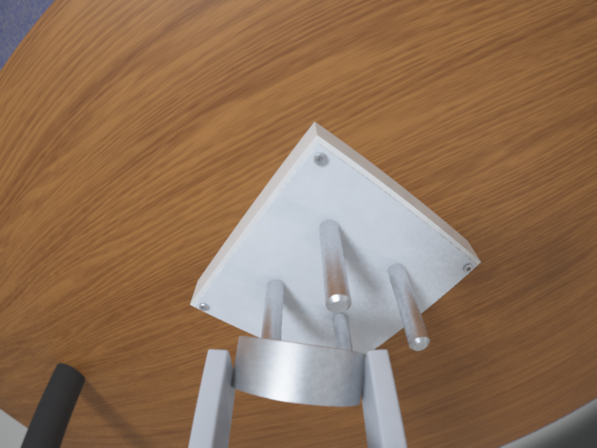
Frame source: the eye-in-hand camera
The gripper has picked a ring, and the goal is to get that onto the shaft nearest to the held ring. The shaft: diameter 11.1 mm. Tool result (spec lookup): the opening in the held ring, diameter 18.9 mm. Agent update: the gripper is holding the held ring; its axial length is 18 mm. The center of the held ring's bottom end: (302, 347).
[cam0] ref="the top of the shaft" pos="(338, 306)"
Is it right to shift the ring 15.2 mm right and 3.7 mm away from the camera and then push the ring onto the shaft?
Not yet. Swing the ring's back end 11° right and 33° toward the camera, pivoting on its leading end. Then make that move, and slide it straight on.
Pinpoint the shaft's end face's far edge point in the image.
(339, 312)
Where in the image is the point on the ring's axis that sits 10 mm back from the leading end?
(298, 373)
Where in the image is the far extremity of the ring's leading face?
(312, 350)
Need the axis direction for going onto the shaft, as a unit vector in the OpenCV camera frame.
[0.00, -0.54, 0.84]
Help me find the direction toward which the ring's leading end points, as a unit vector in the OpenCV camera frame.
[0.14, -0.91, 0.39]
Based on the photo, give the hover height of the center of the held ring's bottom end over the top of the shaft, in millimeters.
22.4 mm
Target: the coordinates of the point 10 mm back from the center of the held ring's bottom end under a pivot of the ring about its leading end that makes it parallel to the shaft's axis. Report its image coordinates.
(302, 369)
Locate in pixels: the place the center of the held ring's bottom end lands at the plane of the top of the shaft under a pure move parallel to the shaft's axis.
(301, 303)
